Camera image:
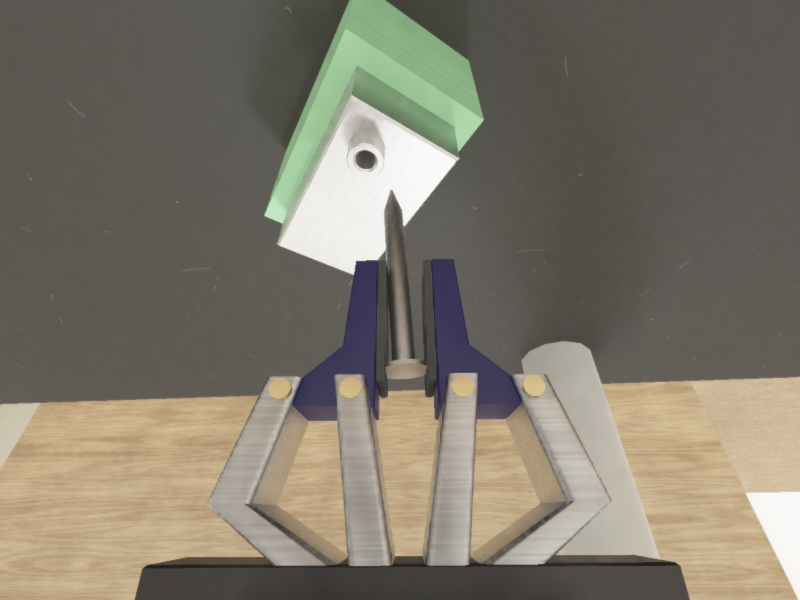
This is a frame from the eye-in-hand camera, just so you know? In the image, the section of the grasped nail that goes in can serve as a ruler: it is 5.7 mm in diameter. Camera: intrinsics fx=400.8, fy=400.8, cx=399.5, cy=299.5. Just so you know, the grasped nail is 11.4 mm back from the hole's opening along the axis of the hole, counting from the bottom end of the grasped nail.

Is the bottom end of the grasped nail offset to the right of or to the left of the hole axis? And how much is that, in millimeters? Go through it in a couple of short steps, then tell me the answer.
Tip at [391, 190], hole at [365, 161]
Gap along the axis ≈ 11.4 mm
Pushed straight in, it lands at [392, 168]
Its miss has a component of 27.0 px right
Scale that way ≈ 3.13 px/mm
Offset = 27.0 / 3.13 = 8.6 mm
Answer: 8.6 mm right
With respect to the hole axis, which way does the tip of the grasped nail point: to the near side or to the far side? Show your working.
Tip at [391, 190]
50 mm back along its center line: [402, 343]
If it were straight, that would be at [387, 324]
The difference has a component of 22.8 px to the far side
At about 2.38 px/mm, that's 22.8 / 2.38 = 9.6 mm
Its tail end leans asin(9.6 / 50) = 11° that way, so its tip points to the near side
Answer: Near side
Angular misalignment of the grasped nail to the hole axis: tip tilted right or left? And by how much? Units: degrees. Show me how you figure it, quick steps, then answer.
Tip at [391, 190]
50 mm back along its center line: [402, 343]
If it were straight, that would be at [387, 324]
The difference has a component of 18.6 px right
At about 4.21 px/mm, that's 18.6 / 4.21 = 4.4 mm
Its tail end leans asin(4.4 / 50) = 5° that way, so its tip points left
Answer: 5 degrees left
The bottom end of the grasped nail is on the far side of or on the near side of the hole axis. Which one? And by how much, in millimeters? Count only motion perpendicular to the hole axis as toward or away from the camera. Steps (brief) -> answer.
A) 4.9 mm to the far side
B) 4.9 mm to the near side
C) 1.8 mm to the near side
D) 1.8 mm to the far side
Tip at [391, 190], hole at [365, 161]
Gap along the axis ≈ 11.4 mm
Pushed straight in, it lands at [392, 168]
Its miss has a component of 4.9 px to the far side
Scale that way ≈ 2.77 px/mm
Offset = 4.9 / 2.77 = 1.8 mm
Answer: D
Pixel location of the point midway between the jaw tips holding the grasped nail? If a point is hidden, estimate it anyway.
[404, 275]
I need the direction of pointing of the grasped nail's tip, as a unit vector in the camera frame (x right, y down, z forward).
[-0.07, -0.89, 0.46]
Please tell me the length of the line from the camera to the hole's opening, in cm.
13.5 cm
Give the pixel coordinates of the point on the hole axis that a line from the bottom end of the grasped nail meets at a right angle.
[363, 182]
